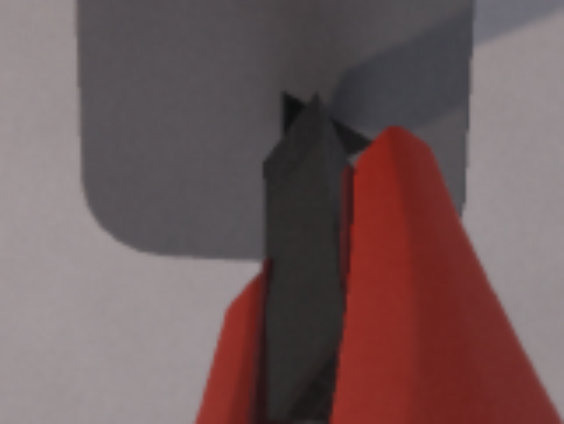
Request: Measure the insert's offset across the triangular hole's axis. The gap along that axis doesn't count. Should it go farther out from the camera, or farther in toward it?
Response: Farther out from the camera, 1.5 mm.

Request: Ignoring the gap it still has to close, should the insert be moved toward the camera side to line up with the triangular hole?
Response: No

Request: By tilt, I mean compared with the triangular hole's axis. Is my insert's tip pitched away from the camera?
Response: Yes.

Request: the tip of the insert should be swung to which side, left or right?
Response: right

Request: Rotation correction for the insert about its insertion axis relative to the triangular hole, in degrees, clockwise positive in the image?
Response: -35

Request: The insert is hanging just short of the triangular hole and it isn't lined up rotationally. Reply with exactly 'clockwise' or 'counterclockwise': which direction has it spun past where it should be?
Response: clockwise

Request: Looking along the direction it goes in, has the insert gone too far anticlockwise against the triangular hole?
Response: No
